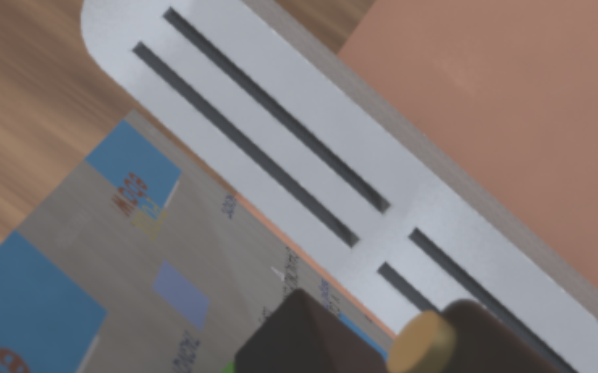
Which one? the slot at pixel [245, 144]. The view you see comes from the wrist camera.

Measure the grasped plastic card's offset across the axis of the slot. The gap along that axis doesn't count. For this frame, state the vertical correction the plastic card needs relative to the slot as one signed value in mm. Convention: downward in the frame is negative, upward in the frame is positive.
+5 mm

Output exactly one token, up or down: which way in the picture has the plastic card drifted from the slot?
down

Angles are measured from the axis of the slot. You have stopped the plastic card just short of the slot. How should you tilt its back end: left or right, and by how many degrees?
Left, 1.6°

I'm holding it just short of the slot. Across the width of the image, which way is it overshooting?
To the right.

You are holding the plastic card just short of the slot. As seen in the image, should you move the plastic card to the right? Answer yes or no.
No

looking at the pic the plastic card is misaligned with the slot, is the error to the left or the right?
to the right
